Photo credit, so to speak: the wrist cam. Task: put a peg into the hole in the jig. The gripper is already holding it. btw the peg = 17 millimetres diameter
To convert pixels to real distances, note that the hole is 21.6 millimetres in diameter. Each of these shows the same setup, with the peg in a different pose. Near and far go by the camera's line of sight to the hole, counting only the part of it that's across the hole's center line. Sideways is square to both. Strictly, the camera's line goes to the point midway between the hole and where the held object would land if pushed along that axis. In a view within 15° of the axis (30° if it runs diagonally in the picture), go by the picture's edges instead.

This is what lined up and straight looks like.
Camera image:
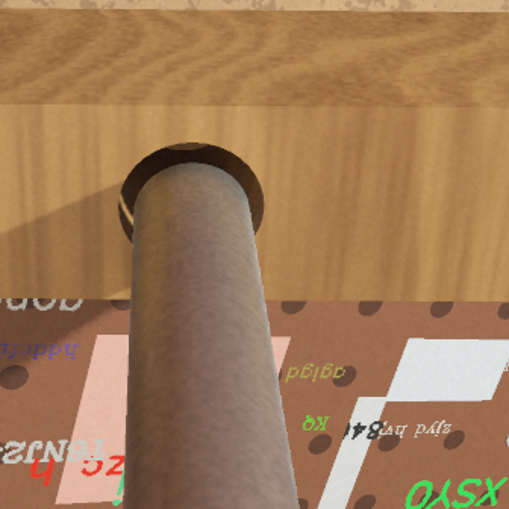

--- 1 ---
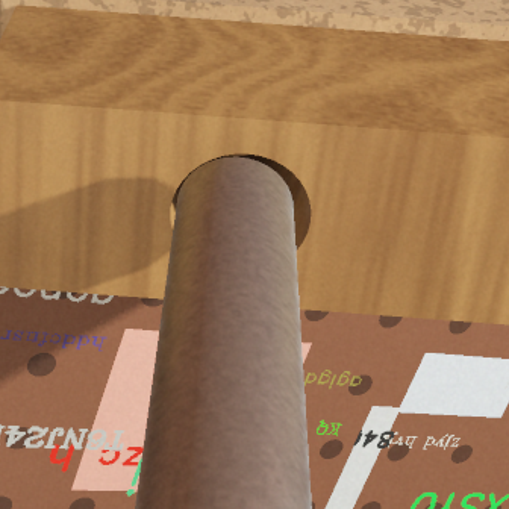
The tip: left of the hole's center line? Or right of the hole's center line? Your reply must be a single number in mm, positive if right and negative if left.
-0.7

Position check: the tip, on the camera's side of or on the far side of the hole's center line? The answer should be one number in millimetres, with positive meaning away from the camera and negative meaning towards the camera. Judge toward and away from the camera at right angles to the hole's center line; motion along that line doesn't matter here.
-5.1
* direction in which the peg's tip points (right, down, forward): [0.09, -0.46, 0.89]

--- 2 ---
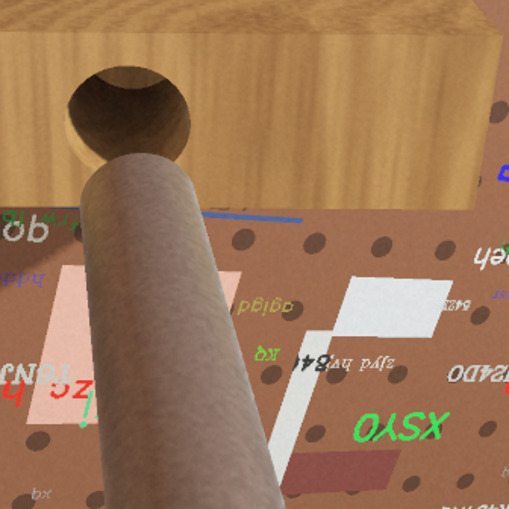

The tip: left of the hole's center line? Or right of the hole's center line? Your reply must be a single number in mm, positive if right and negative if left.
2.0

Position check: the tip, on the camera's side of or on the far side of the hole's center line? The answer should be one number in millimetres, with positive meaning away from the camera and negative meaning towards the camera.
-1.0
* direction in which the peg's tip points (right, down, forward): [-0.11, -0.46, 0.88]

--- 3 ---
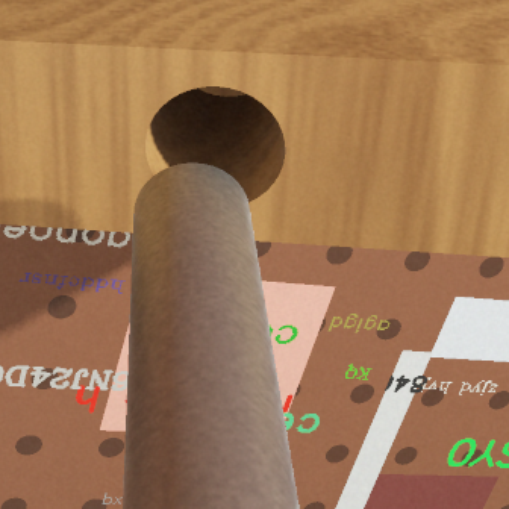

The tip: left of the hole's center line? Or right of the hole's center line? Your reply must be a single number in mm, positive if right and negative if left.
-2.3

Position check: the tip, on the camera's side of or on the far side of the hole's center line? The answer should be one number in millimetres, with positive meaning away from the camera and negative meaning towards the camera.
4.7
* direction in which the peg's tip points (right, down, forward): [0.00, -0.44, 0.90]

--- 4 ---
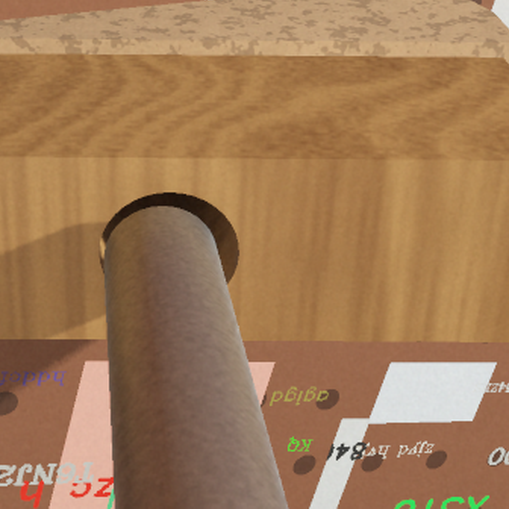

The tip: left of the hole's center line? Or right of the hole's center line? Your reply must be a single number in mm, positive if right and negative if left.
-1.4

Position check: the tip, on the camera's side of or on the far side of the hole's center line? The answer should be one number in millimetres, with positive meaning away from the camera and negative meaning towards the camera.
-2.2
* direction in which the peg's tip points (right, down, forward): [-0.07, -0.35, 0.93]

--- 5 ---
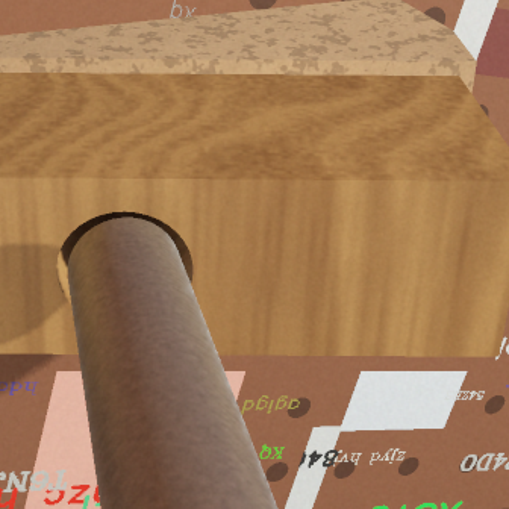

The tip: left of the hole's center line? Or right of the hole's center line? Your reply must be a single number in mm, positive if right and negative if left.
-0.3

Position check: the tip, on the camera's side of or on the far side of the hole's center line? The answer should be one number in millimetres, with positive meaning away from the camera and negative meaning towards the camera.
-5.1
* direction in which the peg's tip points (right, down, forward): [-0.14, -0.33, 0.93]

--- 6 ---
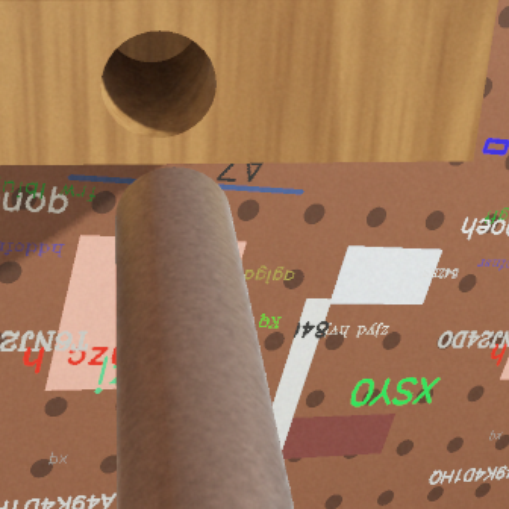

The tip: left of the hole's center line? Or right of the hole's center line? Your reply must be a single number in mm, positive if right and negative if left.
0.0

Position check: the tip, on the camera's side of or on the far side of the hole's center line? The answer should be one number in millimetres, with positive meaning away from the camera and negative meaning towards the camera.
2.1
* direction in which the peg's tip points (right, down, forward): [-0.04, -0.43, 0.90]

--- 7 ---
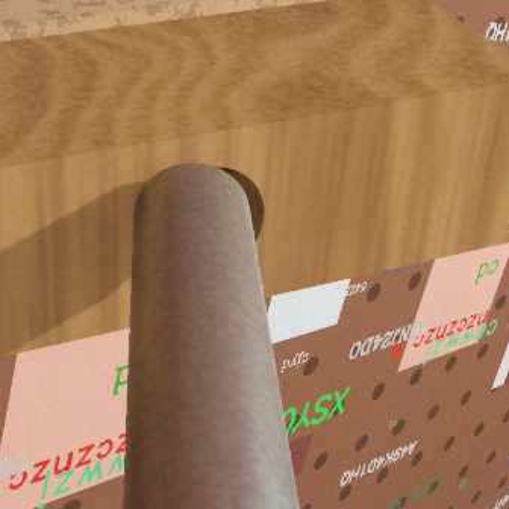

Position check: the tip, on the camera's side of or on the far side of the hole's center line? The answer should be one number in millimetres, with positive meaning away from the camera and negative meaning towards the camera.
-6.4
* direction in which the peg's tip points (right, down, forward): [0.00, -0.44, 0.90]
